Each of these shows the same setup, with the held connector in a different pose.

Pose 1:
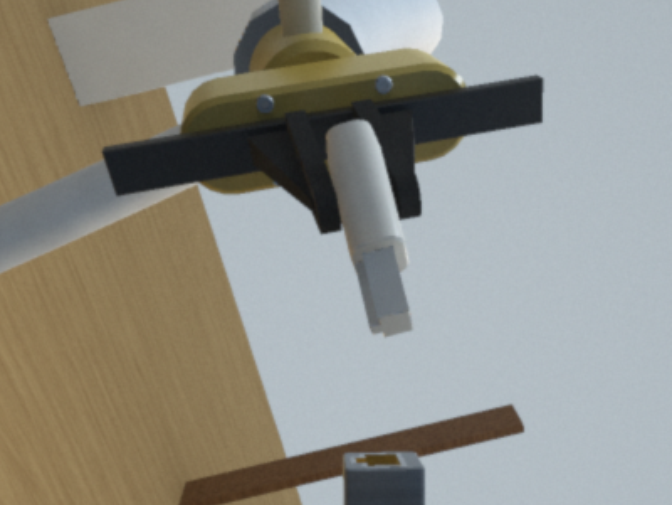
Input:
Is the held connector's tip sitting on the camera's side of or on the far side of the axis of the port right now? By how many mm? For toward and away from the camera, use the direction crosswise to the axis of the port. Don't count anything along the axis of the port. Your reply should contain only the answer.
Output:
2 mm to the camera's side
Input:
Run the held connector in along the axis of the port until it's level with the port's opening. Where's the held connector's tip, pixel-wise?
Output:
(397, 462)

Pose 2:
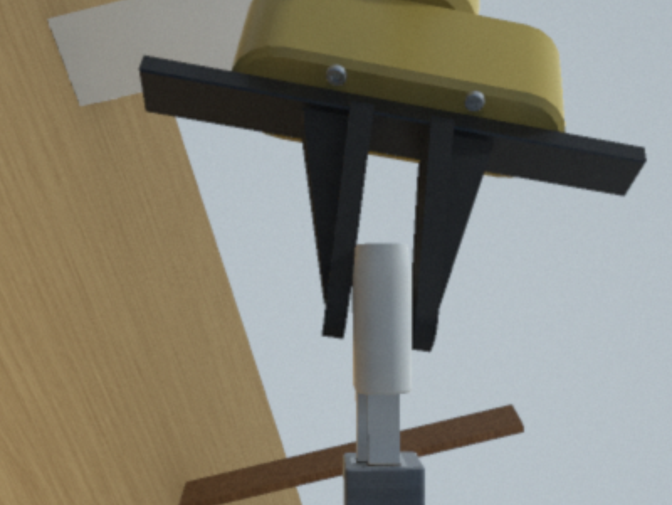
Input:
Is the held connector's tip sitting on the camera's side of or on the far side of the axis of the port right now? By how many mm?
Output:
0 mm
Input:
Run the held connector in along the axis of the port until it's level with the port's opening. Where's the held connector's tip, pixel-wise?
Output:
(382, 459)

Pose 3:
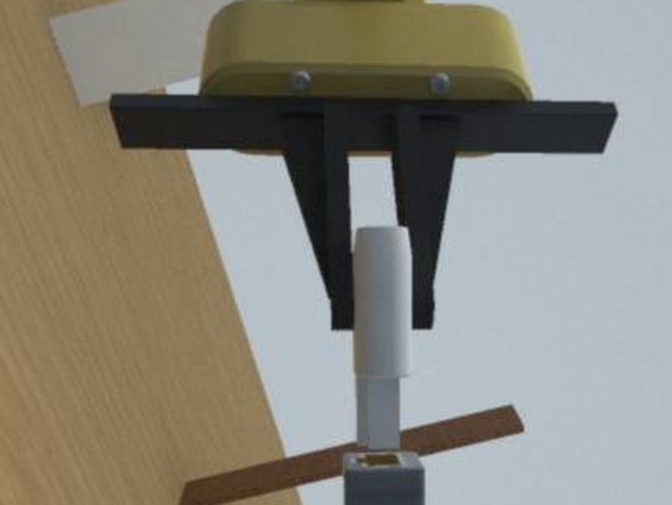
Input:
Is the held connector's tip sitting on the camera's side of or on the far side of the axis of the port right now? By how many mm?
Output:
0 mm
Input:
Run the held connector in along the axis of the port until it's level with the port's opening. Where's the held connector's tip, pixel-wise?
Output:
(382, 459)
